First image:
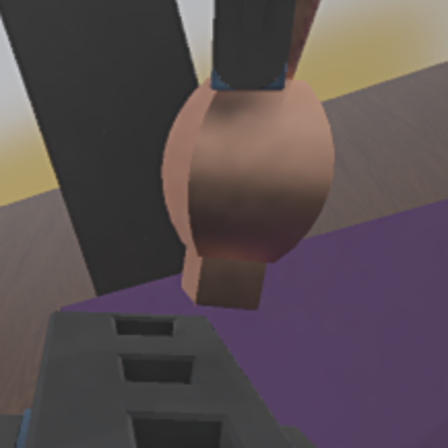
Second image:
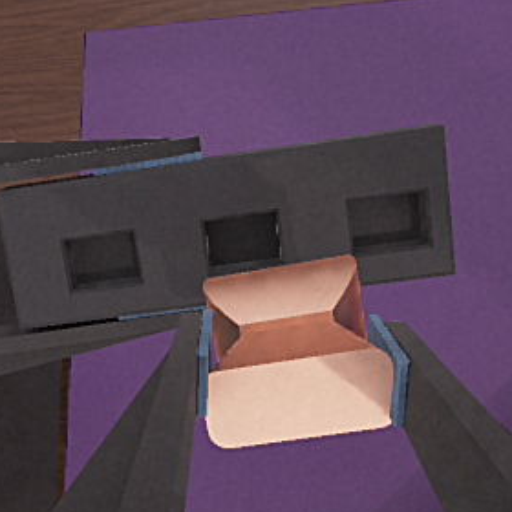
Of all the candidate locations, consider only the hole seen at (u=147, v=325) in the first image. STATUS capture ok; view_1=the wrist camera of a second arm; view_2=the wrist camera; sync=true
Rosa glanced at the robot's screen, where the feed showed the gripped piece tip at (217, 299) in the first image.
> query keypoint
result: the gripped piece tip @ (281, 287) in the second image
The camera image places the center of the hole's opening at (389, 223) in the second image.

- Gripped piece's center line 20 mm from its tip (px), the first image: (234, 197)
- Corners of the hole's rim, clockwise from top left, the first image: (114, 316), (173, 318), (182, 336), (117, 333)
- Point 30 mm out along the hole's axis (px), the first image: (155, 197)
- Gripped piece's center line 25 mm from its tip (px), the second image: (286, 320)
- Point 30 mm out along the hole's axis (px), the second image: (414, 242)
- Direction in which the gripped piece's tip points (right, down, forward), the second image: [0.10, -0.29, 0.95]
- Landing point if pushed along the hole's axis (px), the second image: (278, 277)
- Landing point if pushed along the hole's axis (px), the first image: (212, 359)
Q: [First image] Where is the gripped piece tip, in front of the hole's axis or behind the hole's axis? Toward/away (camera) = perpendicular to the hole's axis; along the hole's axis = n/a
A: In front
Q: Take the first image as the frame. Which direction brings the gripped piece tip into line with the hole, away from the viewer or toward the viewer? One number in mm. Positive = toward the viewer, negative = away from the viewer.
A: -29.7
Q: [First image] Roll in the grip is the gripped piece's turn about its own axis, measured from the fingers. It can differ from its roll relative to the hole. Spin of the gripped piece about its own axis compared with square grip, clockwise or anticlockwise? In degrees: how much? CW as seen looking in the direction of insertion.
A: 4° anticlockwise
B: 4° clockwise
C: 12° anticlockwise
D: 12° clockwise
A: C
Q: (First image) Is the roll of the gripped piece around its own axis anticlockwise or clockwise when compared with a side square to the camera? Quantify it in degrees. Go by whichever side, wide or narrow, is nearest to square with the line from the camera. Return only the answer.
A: 12° anticlockwise
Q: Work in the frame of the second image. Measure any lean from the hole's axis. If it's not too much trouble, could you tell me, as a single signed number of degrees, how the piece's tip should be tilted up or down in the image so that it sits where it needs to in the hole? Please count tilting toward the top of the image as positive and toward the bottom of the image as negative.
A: -4°
